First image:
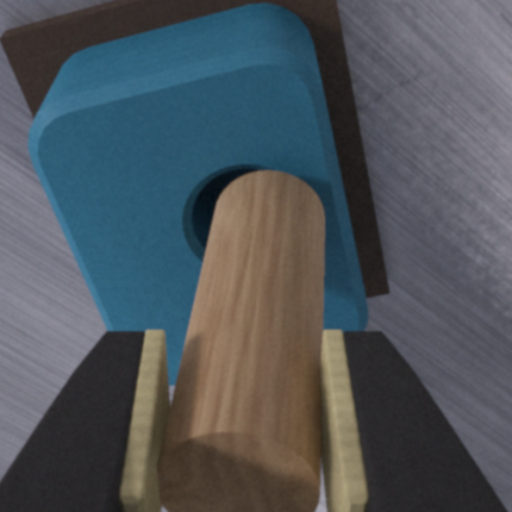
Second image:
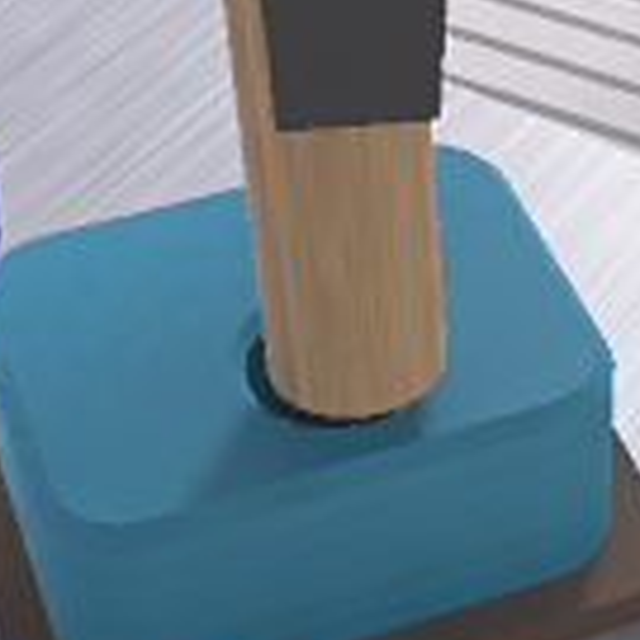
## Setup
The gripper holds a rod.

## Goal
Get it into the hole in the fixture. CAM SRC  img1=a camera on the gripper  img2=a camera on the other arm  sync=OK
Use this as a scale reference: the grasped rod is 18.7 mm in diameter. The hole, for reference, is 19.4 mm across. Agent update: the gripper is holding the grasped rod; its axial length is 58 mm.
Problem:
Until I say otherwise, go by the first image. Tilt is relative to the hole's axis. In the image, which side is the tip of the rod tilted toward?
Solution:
Right
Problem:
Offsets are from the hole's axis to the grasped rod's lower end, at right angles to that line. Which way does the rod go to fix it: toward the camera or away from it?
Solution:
Away from the camera, 2.0 mm.
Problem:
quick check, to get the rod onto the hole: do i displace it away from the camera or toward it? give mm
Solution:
away from the camera, 2.0 mm
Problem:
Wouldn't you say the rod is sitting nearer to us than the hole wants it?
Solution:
Yes
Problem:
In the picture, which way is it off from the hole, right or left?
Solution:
right
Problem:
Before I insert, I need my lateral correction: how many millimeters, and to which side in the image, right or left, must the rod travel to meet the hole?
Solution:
3.8 mm, left
